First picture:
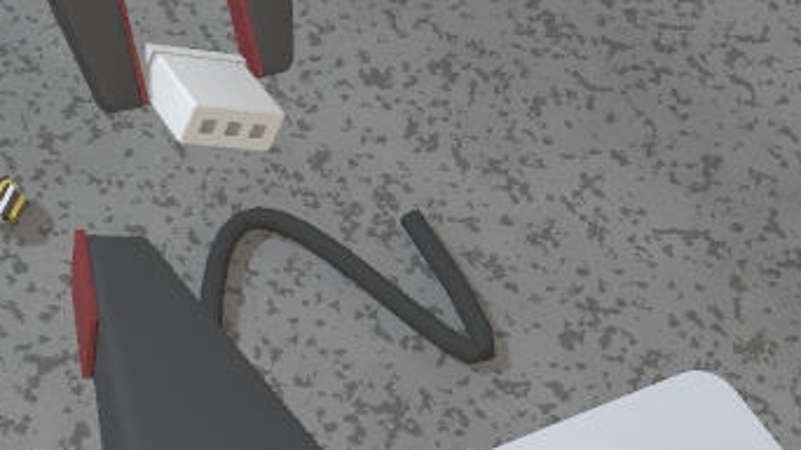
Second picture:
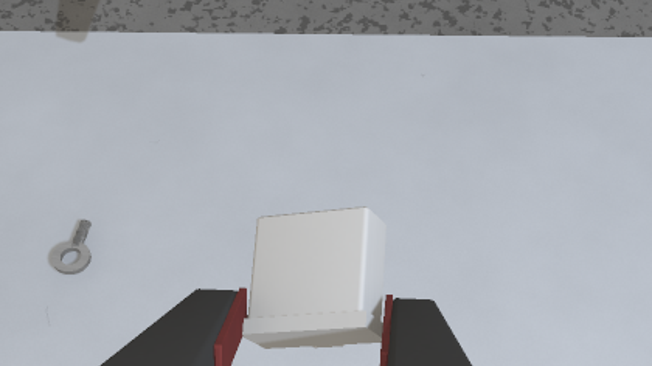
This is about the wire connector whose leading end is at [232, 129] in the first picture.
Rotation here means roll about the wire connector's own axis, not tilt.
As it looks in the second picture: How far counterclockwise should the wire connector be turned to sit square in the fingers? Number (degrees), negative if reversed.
-21
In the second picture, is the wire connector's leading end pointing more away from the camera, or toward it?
Away
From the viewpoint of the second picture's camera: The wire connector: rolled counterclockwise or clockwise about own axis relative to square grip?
Counterclockwise
